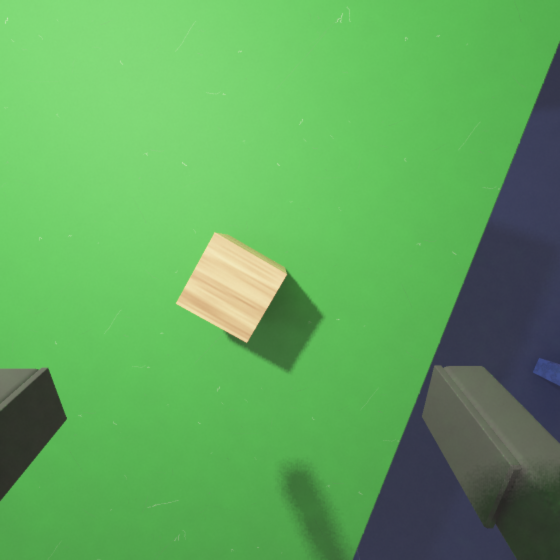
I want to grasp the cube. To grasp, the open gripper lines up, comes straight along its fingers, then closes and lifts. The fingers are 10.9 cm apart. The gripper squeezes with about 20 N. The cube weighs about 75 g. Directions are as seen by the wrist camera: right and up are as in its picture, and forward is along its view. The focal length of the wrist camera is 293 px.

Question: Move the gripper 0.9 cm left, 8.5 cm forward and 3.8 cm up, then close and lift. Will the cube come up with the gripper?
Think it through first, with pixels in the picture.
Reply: Open fingertips: [154, 272] and [339, 271]
Their height above the table: 5.6 cm
Way in: clear.
Between the pads: nothing. They close 0.4 cm short of it.
Answer: No.
